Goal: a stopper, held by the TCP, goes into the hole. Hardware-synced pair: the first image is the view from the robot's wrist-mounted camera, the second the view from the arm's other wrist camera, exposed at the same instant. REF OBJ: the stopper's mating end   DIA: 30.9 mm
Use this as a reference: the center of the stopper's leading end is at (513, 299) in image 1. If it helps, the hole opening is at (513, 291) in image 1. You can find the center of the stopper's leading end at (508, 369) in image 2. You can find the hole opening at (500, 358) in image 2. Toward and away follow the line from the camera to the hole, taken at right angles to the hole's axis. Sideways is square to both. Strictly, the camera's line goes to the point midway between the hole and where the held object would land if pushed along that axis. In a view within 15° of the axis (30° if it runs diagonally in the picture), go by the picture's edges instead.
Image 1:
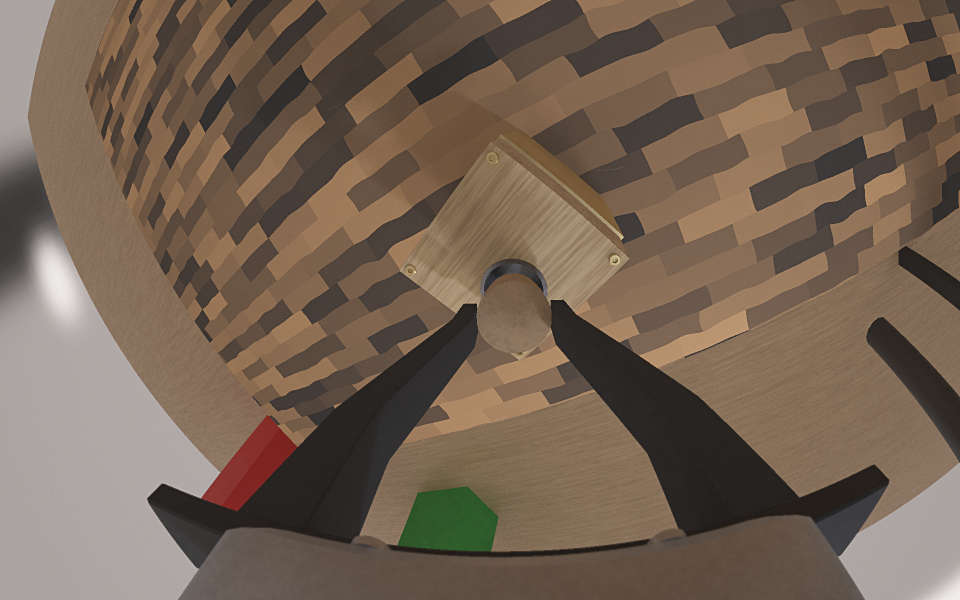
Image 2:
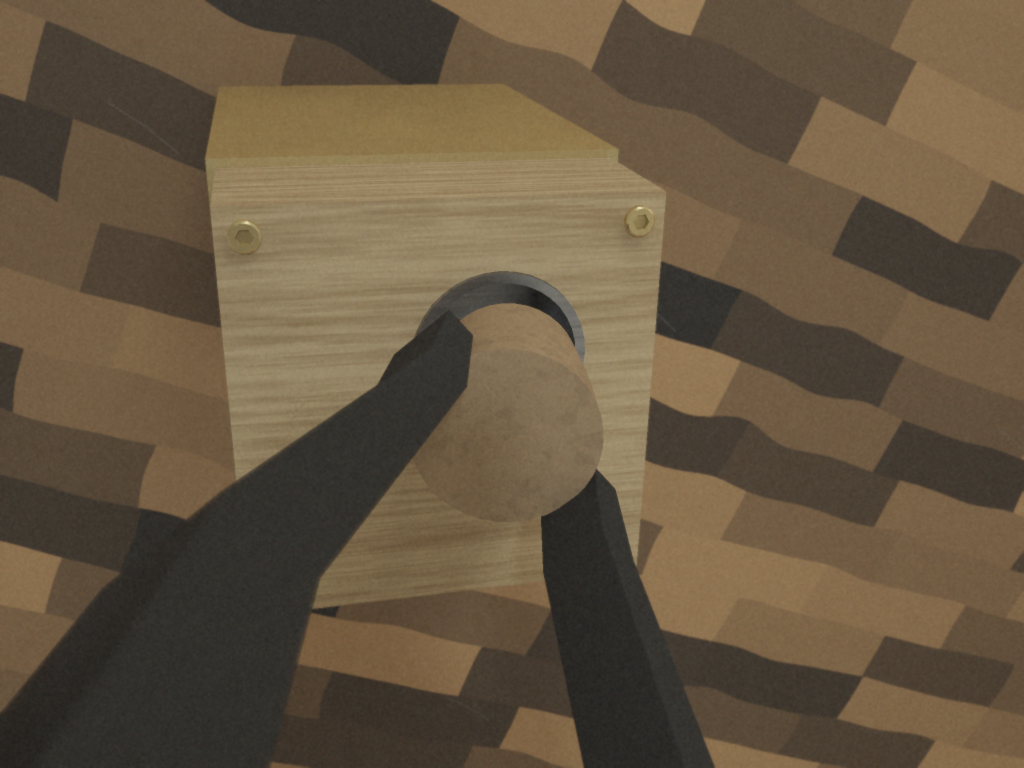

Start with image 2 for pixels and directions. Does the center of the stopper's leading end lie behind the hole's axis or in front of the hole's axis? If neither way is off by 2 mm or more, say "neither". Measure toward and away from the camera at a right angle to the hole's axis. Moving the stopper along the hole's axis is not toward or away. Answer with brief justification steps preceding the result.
Image 2: leading end at (508, 369), hole at (500, 358)
Image 1: leading end at (513, 299), hole at (513, 291)
Let g be the gap along the axis, d the offset away from image 2's camera, and s the offset to the right in image 2
s ≈ 0.2 mm
In image 2 it looks 2.7 mm out along the axis: 0.43 g + 0.9 d = 2.7
In image 1 it looks 1.1 mm across the axis (right is positive): -1.0 d + 0.09 s = 1.1
Solving: g = 8.5 mm, d = -1.1 mm
Answer: neither
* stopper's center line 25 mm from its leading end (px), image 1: (514, 315)
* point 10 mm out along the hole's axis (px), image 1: (511, 299)
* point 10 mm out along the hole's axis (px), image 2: (511, 377)
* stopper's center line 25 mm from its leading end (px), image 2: (506, 427)
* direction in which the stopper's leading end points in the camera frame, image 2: [0.00, -0.41, 0.91]
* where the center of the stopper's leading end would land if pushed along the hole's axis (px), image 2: (498, 353)
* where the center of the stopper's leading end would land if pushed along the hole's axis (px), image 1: (515, 291)
